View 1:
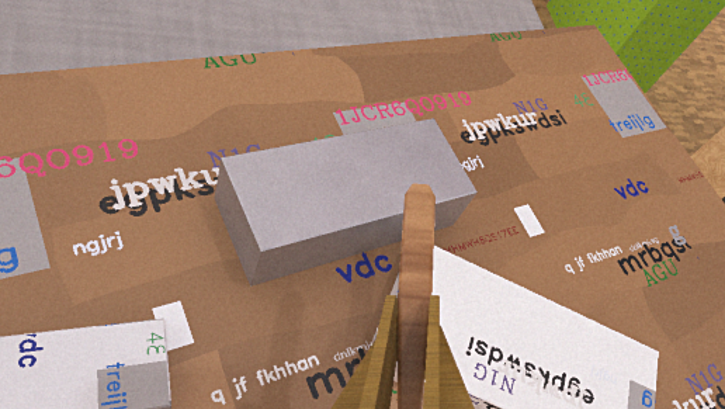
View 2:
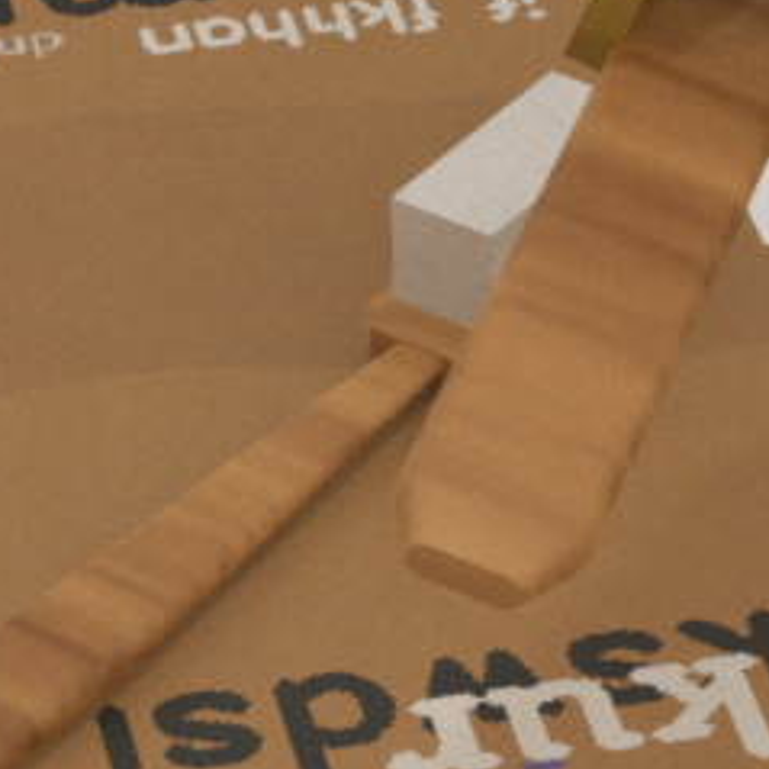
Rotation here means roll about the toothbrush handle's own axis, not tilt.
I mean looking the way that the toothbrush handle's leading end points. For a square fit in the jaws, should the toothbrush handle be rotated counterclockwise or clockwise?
counterclockwise

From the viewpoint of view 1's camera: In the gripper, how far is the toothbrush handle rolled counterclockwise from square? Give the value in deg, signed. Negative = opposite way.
-6

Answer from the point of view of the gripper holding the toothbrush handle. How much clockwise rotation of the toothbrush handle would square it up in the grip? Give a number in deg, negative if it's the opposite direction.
-6

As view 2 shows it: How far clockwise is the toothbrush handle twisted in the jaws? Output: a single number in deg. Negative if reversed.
-6
